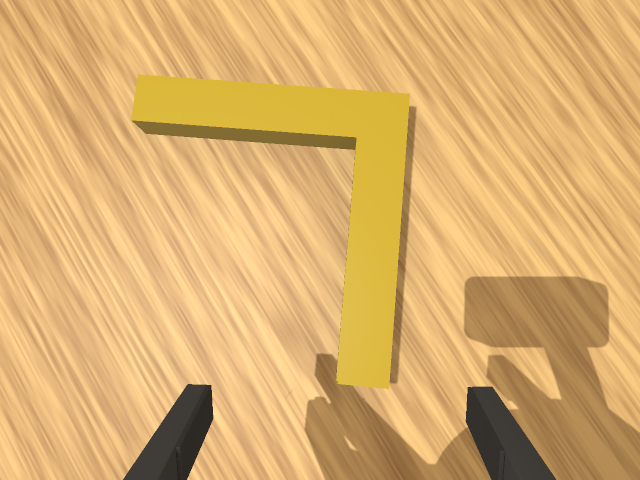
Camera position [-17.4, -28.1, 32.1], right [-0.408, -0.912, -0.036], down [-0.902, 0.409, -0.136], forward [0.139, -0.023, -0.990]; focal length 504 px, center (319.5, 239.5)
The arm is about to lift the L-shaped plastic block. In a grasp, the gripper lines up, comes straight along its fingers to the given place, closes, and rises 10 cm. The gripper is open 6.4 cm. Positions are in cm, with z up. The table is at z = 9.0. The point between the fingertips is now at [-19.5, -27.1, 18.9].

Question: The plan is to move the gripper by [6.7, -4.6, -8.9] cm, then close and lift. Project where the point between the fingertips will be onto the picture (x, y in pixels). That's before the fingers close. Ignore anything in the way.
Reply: [370, 181]

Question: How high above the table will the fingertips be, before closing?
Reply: 1.0 cm

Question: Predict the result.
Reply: It's held firmly, and lifts cleanly.
